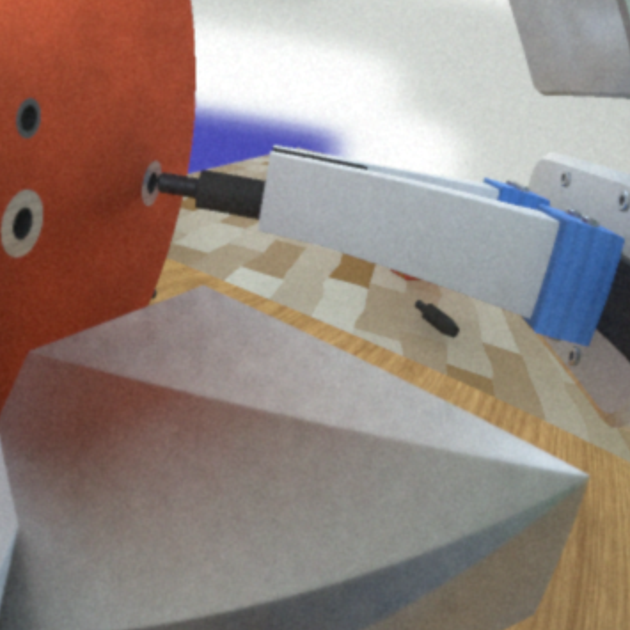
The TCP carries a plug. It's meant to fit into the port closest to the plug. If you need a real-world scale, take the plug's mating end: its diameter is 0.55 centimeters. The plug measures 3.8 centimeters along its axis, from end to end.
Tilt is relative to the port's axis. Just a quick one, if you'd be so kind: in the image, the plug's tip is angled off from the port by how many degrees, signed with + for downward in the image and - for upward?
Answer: +2°
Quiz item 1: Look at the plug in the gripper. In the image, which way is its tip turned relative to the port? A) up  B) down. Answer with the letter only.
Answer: B
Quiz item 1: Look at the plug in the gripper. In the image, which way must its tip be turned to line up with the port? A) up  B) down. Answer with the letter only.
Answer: A
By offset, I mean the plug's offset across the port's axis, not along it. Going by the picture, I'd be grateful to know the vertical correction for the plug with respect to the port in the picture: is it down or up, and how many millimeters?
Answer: Down, 1 mm
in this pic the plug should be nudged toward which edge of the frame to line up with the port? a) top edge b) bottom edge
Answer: b
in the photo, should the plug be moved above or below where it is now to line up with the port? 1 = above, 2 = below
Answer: 2
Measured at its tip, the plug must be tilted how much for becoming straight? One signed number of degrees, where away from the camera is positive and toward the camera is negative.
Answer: +9°
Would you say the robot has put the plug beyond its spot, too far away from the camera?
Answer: Yes
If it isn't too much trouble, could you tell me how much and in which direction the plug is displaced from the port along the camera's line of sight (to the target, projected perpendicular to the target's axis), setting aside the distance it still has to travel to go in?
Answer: 3 mm away from the camera
